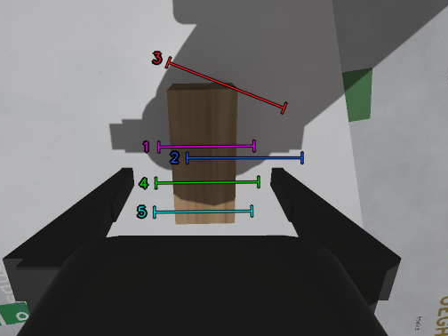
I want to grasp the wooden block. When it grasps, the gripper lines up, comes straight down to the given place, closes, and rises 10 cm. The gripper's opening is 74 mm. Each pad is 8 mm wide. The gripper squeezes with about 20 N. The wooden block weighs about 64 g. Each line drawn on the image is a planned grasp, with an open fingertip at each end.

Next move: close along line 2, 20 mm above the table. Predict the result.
A finger hits the wooden block on the way in.
